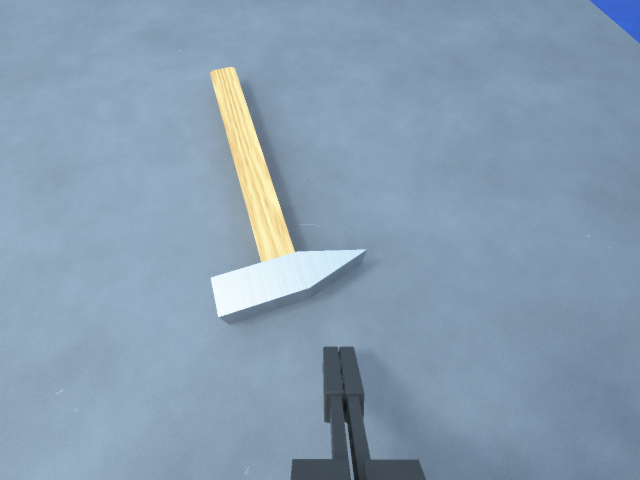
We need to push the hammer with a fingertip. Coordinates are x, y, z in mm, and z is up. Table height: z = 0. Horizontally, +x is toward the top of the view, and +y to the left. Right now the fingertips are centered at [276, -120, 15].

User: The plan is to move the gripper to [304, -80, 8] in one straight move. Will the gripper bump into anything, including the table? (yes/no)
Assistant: yes

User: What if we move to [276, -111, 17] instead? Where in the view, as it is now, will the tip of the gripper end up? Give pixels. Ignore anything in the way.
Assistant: [319, 358]

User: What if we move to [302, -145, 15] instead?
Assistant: [388, 304]

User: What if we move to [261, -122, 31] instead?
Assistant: [347, 397]
